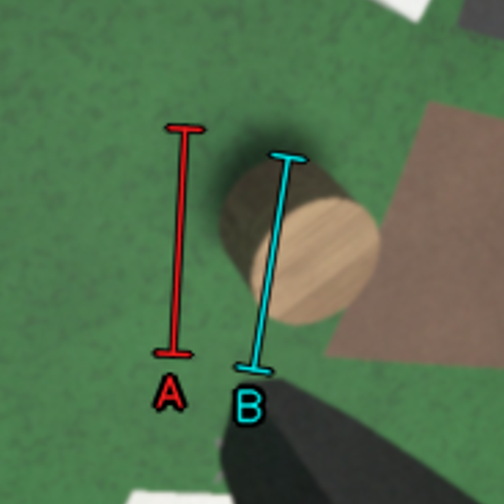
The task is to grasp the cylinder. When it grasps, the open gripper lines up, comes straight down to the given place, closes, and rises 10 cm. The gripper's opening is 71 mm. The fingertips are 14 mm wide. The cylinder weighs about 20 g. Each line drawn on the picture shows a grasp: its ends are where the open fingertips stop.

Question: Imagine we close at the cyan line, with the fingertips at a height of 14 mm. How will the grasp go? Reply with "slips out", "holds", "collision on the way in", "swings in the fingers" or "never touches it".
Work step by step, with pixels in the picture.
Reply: Open fingertips: [288, 157] and [253, 369]
Way in: clear.
The fingers overlap it by 14 mm from their tips.
Width at the pads: 39 mm
Once gripped, the pads press on it head-on.
Weight: about 20 g
Center of mass: [297, 239], 7 mm horizontally from the middle of where it's gripped
The pads can hold that.
Answer: holds
